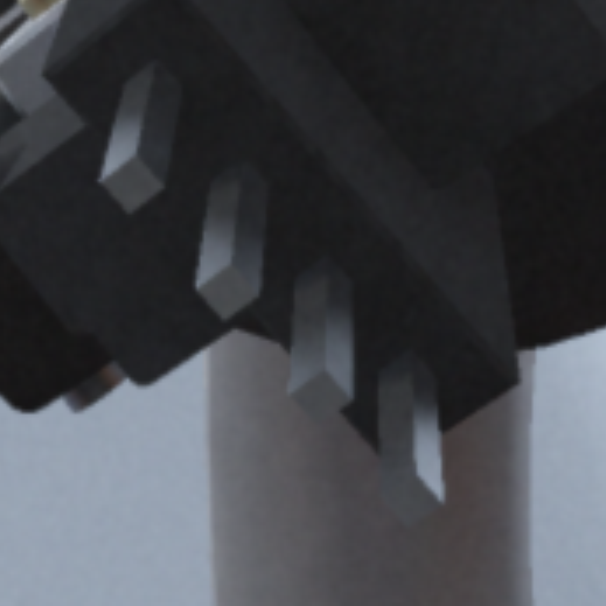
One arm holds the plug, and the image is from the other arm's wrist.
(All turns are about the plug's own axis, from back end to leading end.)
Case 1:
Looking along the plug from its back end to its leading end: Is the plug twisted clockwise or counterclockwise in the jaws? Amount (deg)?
Clockwise, 1°
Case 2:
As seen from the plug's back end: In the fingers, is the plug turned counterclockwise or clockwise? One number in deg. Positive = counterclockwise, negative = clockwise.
-1
